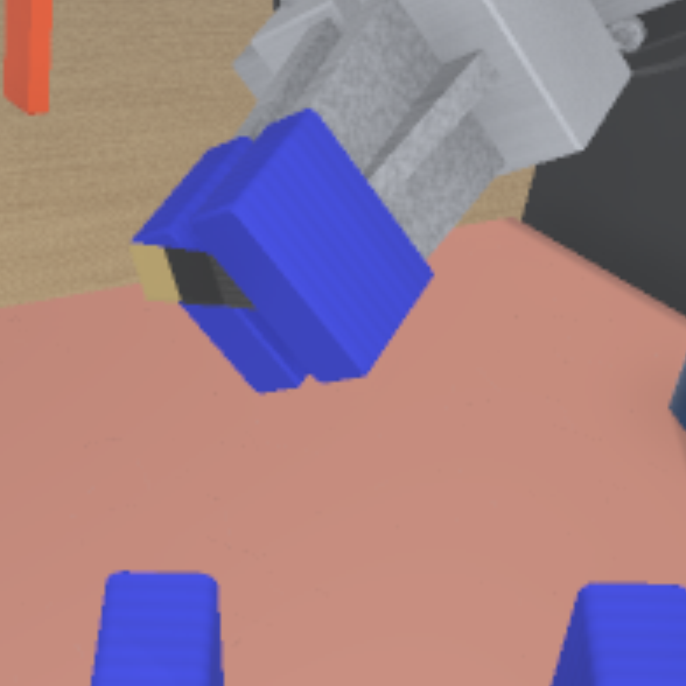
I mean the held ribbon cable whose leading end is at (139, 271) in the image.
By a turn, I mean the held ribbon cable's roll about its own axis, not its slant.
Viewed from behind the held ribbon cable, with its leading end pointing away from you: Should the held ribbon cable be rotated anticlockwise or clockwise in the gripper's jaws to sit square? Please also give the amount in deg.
25 degrees anticlockwise

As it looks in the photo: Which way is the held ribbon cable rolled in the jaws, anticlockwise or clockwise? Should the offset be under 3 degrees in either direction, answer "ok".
anticlockwise

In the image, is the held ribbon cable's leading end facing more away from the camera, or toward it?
toward
